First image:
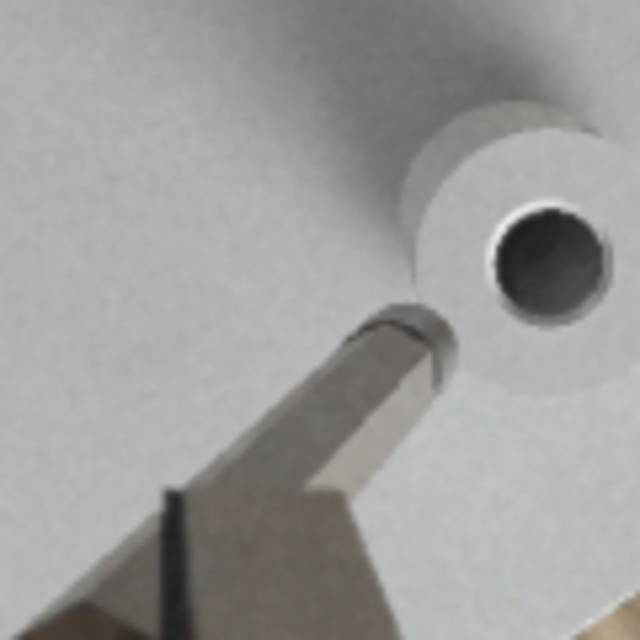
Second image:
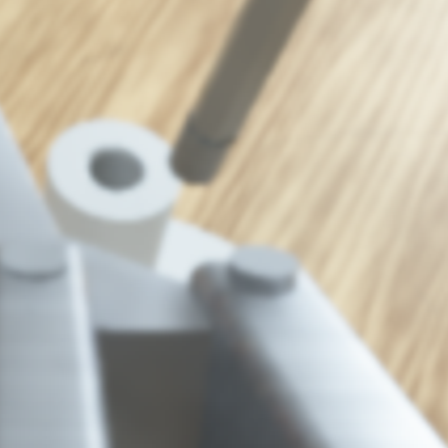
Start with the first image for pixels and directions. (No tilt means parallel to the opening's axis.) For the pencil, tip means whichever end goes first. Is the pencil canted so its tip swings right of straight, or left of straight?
Right
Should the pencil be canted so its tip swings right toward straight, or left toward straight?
Left
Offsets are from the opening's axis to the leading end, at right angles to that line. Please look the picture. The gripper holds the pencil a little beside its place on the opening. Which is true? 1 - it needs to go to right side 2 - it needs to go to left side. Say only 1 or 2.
1
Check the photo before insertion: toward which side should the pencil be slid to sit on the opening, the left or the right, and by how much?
The right, 11 mm
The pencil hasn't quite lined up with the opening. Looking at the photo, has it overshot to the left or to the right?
It has overshot to the left.
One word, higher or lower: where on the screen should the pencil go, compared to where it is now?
higher
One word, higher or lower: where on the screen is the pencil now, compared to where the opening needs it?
lower
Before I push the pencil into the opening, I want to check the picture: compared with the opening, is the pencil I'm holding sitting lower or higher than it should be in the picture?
lower
